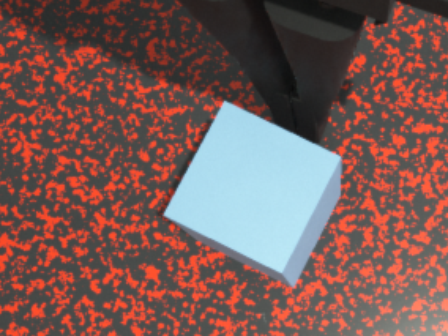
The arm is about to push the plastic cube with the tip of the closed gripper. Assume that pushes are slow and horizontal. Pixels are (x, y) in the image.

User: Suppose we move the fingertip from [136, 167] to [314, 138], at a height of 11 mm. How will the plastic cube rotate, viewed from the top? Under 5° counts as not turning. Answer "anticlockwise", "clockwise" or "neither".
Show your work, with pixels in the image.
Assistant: In the image, it goes mostly right.
The center of mass is at [262, 203]. Projected to the push's height, it's at [266, 210].
The push's line passes above the center of mass.
Pushing right, above the center of mass, turns it clockwise.
Answer: clockwise
